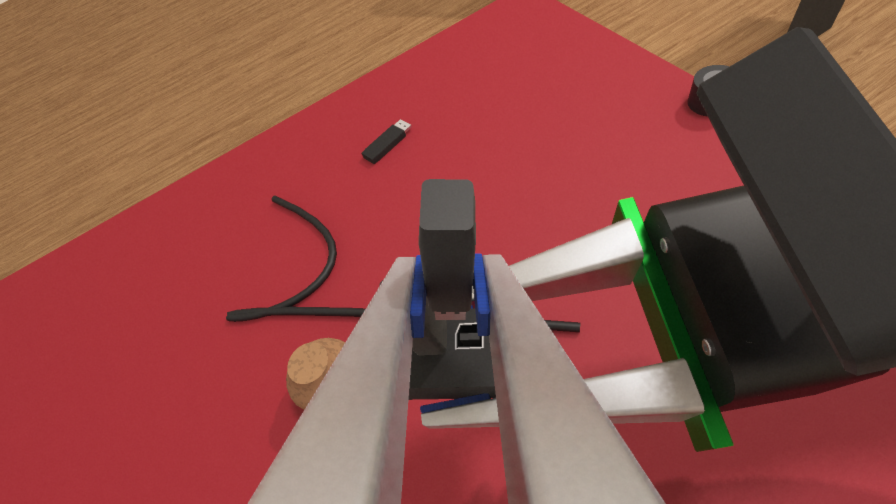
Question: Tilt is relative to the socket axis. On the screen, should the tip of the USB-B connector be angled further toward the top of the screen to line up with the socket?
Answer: Yes
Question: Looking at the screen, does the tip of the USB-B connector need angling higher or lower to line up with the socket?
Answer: Higher
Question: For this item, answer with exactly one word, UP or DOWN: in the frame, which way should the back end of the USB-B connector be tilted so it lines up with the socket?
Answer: DOWN
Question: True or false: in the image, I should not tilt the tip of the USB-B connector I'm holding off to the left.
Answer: True
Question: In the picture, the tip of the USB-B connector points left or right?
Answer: left
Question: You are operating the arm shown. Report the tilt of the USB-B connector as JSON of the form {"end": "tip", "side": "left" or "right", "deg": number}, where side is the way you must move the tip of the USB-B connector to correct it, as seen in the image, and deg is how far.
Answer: {"end": "tip", "side": "right", "deg": 12}
